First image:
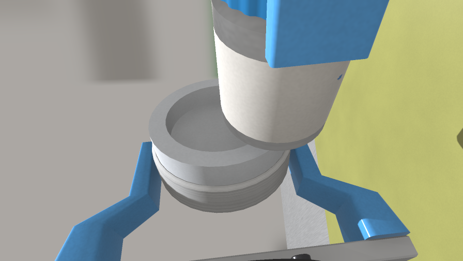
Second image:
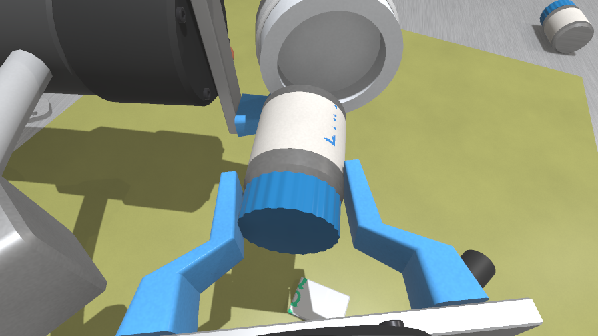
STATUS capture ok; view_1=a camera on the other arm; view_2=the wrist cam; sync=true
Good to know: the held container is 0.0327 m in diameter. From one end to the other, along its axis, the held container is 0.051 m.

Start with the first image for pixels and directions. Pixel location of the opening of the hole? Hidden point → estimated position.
x=219, y=113
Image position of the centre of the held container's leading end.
x=272, y=111
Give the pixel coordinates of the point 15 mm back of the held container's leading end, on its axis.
x=277, y=75
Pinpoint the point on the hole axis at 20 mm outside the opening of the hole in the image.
x=213, y=63
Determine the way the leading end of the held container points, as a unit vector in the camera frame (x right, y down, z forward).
[0.03, 0.61, 0.79]
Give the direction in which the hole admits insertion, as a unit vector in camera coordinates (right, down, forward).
[0.06, 0.75, 0.66]
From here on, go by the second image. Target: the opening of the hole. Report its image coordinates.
x=331, y=64
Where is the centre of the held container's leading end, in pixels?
x=304, y=114
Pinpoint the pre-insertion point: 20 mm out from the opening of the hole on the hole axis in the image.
x=340, y=101
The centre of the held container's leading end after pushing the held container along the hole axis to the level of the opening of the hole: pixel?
x=302, y=103
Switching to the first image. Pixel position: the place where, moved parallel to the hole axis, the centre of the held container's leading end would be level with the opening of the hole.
x=271, y=127
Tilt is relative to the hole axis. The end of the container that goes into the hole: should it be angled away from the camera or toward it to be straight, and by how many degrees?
Toward the camera, 11.0°
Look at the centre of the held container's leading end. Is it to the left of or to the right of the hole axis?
right
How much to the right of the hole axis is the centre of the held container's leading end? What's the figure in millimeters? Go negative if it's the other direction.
18.5
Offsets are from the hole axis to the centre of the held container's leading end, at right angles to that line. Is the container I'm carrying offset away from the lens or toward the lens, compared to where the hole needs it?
It's offset toward the lens.
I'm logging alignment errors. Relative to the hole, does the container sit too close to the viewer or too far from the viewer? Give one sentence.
It sits too close to the viewer.
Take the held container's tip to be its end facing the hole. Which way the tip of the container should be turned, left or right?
It should be turned to the right.
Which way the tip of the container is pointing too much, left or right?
It points too much to the left.
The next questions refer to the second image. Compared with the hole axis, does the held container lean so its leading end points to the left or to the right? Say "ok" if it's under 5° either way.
right
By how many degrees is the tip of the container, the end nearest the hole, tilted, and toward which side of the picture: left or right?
11.0° to the right
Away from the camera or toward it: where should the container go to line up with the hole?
Toward it
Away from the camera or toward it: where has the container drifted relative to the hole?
Away from it
